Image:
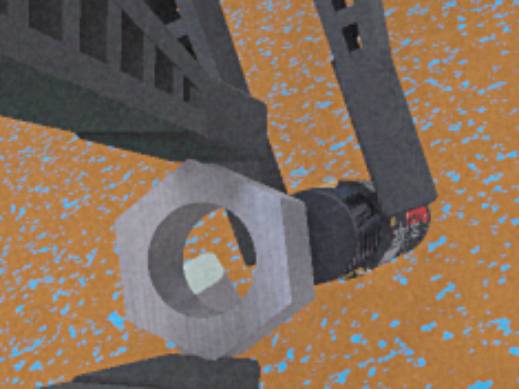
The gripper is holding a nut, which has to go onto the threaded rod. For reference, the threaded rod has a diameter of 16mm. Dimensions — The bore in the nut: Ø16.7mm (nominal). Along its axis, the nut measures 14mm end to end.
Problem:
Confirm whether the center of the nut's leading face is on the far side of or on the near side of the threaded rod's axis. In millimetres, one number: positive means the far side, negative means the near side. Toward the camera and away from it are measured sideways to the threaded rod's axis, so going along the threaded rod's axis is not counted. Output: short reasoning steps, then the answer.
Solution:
Leading end at [232, 260], threaded rod at [311, 237]
Gap along the axis ≈ 7.1 mm
Pushed straight on, it lands at [245, 256]
Its miss has a component of 68.4 px to the far side
Scale that way ≈ 5.93 px/mm
Offset = 68.4 / 5.93 = 11.5 mm
Answer: 11.5
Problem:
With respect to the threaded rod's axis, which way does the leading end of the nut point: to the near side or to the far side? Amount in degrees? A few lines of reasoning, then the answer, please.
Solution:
Leading end at [232, 260]
10 mm back along its center line: [209, 260]
If it were straight, that would be at [211, 265]
The difference has a component of 0.7 px to the far side
At about 6.41 px/mm, that's 0.7 / 6.41 = 0.1 mm
Its back end leans asin(0.1 / 10) = 1° that way, so its leading end points to the near side
Answer: Near side, 1 degree
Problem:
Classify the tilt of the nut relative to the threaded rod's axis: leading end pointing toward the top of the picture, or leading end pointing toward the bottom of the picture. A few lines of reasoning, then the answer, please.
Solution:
Leading end at [232, 260]
10 mm back along its center line: [209, 260]
If it were straight, that would be at [211, 265]
The difference has a component of 5.5 px toward the top of the picture
At about 6.8 px/mm, that's 5.5 / 6.8 = 0.8 mm
Its back end leans asin(0.8 / 10) = 5° that way, so its leading end points toward the bottom of the picture
Answer: Down
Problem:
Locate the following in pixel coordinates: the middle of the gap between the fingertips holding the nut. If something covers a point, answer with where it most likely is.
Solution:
[214, 259]
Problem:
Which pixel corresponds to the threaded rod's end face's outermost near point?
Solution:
[354, 226]
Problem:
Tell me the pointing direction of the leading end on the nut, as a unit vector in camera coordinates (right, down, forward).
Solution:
[0.27, -0.06, 0.96]
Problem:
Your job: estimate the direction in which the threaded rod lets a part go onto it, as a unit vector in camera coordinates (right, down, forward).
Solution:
[0.24, -0.14, 0.96]
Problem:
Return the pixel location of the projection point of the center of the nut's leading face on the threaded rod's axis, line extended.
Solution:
[300, 240]
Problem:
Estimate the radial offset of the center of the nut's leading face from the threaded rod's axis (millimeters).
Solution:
11.6 mm
